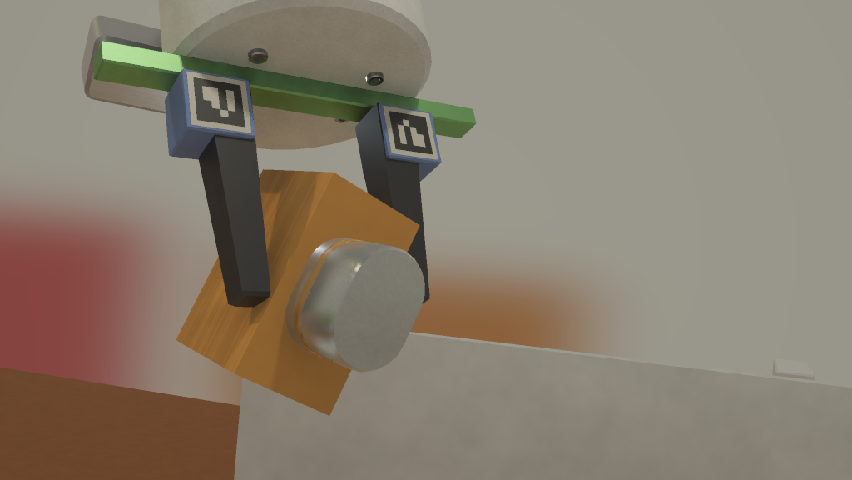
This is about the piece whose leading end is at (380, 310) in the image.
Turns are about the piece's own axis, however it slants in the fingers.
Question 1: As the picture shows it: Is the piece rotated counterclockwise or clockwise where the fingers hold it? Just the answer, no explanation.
clockwise
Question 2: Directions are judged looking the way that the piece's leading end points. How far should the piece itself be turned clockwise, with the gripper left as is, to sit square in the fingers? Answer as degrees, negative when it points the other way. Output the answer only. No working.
23
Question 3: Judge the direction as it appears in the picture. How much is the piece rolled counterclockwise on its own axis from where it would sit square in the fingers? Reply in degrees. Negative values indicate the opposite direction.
-23
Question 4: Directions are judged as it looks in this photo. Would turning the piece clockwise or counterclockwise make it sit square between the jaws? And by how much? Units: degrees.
23 degrees counterclockwise
